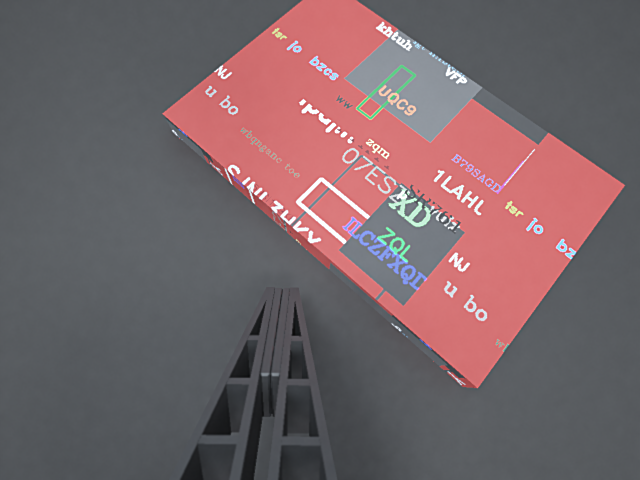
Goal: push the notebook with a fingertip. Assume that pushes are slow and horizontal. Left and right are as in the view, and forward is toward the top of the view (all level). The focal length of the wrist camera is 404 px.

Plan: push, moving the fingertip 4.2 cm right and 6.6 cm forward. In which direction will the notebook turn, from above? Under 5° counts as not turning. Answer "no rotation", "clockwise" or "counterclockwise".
no rotation

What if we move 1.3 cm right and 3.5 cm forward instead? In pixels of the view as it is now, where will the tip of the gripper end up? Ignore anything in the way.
(320, 209)
